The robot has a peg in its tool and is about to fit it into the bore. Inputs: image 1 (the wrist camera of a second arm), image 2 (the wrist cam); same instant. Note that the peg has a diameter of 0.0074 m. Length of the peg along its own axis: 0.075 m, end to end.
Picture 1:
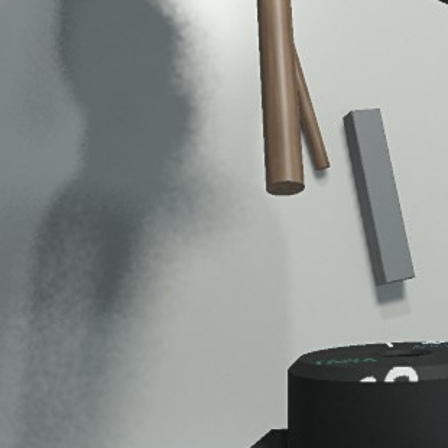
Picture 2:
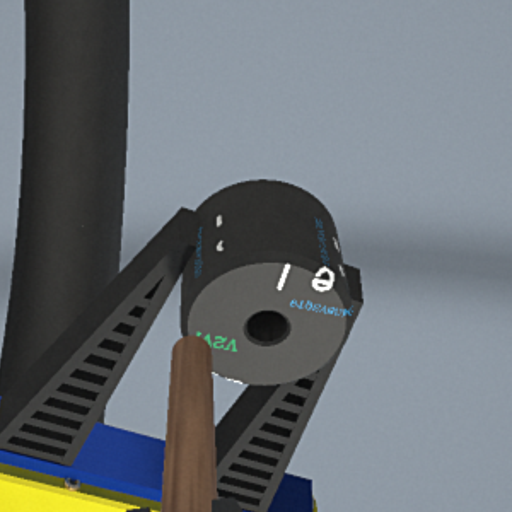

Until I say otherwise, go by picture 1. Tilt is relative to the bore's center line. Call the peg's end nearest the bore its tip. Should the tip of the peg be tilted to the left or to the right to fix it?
The tip should be tilted to the left.
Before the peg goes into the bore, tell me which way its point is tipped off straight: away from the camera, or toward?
Toward
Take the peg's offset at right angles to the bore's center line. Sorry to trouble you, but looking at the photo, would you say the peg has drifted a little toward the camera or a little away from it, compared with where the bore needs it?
away
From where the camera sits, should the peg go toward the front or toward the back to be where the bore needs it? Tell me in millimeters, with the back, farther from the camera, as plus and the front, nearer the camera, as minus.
-13.9 mm
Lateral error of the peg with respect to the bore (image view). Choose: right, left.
Left
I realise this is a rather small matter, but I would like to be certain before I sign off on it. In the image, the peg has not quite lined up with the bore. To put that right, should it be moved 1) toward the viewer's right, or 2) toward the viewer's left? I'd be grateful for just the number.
1
